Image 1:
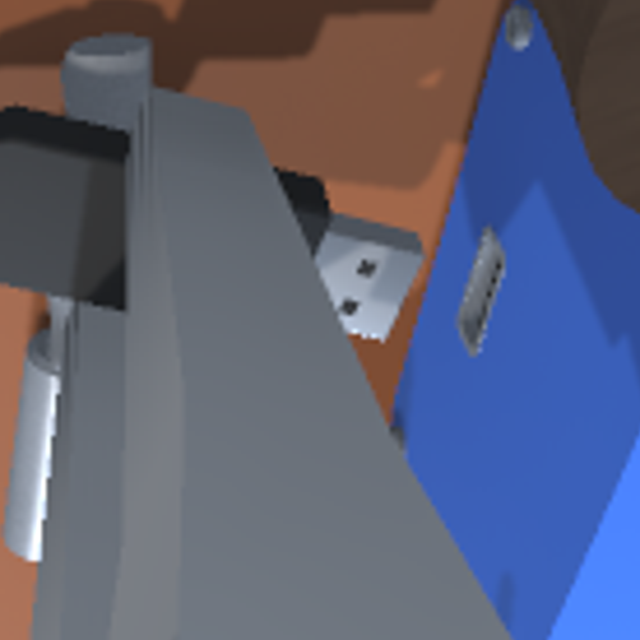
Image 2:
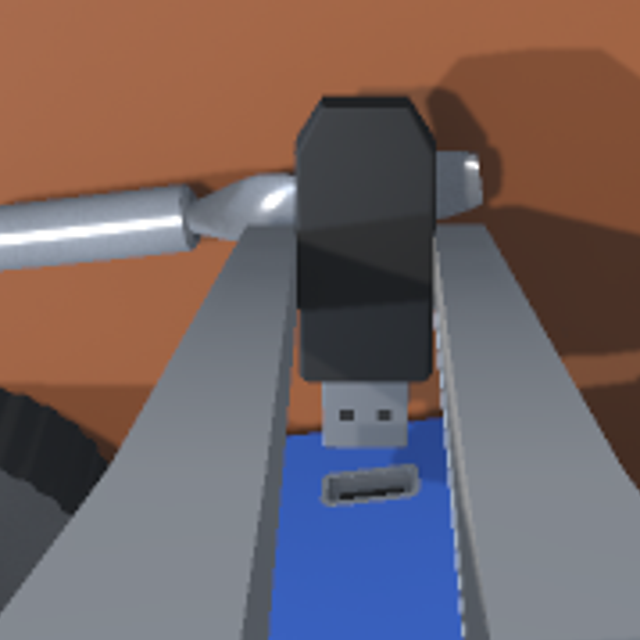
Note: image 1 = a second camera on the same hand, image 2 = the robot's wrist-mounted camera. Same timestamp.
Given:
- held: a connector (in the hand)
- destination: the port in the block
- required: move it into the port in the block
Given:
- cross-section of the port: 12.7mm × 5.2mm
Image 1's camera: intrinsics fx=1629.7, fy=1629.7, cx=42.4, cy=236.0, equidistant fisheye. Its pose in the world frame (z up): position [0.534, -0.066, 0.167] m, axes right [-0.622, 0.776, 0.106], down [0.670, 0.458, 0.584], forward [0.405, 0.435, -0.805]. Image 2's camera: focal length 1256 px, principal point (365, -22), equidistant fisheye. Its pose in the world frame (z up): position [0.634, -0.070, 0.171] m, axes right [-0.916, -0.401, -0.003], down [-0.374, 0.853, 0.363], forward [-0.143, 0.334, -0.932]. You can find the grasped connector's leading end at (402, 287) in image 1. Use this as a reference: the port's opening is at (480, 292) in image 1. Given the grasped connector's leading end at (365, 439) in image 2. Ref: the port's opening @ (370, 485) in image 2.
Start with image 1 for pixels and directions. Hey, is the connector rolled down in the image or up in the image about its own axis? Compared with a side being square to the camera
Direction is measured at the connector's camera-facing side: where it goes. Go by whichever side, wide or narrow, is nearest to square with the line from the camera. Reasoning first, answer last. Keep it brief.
Across its tip, its midline runs from (382, 329) to (423, 243)
Square to the camera, that would run from (389, 340) to (414, 233)
So it's rolled about 32° down in the image
Answer: Down
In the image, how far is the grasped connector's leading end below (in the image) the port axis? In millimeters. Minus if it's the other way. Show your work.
Tip at (402, 287), port at (480, 292)
Gap along the axis ≈ 9.8 mm
Pushed straight in, it lands at (483, 287)
Its miss has a component of 4.5 px up in the image
Scale that way ≈ 9.0 px/mm
Offset = 4.5 / 9.0 = 0.5 mm
Answer: -0.5
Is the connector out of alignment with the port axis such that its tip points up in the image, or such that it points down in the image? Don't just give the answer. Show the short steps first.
Tip at (402, 287)
30 mm back along its center line: (140, 226)
If it were straight, that would be at (134, 283)
The difference has a component of 57.6 px up in the image
At about 9.54 px/mm, that's 57.6 / 9.54 = 6.0 mm
Its tail end leans asin(6.0 / 30) = 12° that way, so its tip points down in the image
Answer: Down
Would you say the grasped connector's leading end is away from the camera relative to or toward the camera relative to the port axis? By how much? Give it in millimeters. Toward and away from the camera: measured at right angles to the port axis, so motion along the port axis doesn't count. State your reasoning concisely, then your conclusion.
Image 1: tip at (402, 287), port at (480, 292)
Image 2: tip at (365, 439), port at (370, 485)
Let g be the gap along the axis, d the offset away from image 1's camera, and s the offset downward in image 1
s ≈ -0.5 mm
In image 1 it looks 8.6 mm out along the axis: 0.92 g + 0.4 d = 8.6
In image 2 it looks 0.9 mm across the axis (right is positive): -0.48 d - 0.88 s = 0.9
Solving: g = 9.8 mm, d = -1.0 mm
Answer: 1.0 mm toward
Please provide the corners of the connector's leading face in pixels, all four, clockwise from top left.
(419, 231), (427, 255), (385, 341), (379, 317)
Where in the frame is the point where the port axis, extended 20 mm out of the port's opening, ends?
(311, 290)
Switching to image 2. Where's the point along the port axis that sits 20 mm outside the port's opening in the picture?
(346, 385)
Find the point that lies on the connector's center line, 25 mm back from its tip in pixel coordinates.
(365, 288)
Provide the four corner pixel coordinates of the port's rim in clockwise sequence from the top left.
(328, 478), (411, 468), (412, 492), (327, 502)
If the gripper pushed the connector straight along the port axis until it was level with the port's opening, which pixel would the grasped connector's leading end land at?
(376, 486)
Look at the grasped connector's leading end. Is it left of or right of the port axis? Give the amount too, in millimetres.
0.9 mm right
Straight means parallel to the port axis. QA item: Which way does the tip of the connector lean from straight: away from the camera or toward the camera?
The tip leans 5° toward the camera.
